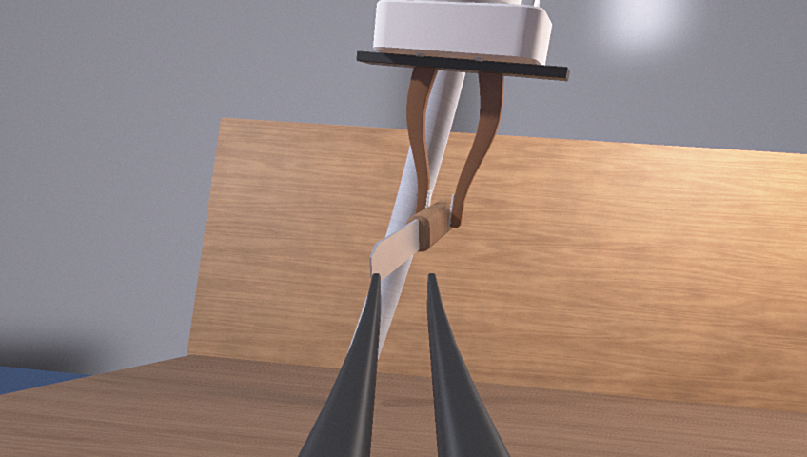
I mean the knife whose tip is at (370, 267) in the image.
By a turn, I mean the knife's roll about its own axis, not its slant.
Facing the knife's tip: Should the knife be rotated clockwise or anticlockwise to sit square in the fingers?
Clockwise
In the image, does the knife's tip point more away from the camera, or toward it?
Toward
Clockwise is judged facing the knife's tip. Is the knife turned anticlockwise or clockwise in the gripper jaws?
Anticlockwise
